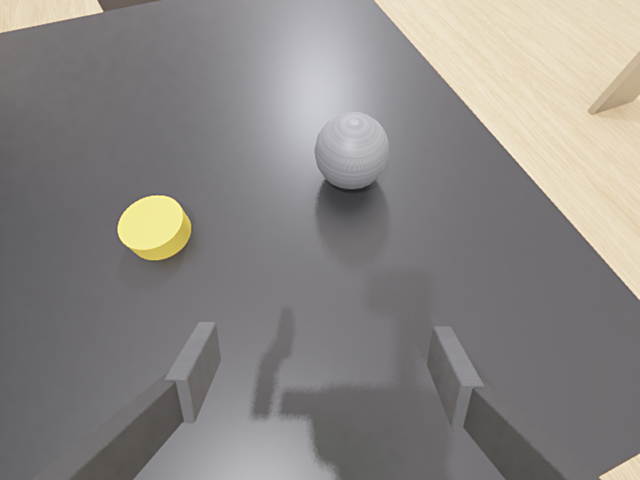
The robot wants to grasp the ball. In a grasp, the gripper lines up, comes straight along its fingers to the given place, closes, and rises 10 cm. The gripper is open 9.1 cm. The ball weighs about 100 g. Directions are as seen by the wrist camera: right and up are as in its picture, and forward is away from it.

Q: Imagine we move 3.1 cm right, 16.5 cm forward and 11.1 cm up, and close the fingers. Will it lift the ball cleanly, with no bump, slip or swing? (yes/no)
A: yes

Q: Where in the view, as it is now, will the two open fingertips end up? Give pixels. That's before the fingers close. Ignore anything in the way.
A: (306, 169) and (403, 170)

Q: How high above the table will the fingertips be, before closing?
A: 2.1 cm
